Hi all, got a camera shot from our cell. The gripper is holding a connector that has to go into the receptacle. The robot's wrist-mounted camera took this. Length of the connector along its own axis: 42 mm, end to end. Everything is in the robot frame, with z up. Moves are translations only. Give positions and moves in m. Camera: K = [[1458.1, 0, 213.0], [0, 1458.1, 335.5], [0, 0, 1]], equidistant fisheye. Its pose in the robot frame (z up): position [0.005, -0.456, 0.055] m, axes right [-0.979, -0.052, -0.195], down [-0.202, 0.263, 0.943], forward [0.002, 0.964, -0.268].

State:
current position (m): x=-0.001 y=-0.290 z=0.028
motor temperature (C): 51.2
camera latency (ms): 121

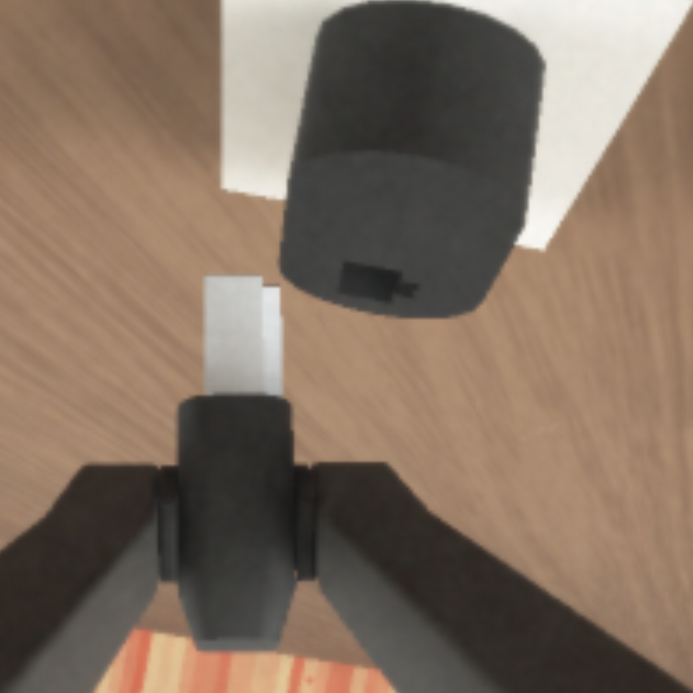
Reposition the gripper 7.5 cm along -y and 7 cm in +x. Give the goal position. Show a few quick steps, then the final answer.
Now at x=-0.001 y=-0.290 z=0.028
Move by x=0.070 y=-0.075 z=0.000
x: -0.001 + 0.070 = 0.069
y: -0.290 - 0.075 = -0.365
z: 0.028 + 0.000 = 0.028
Answer: x=0.069 y=-0.365 z=0.028
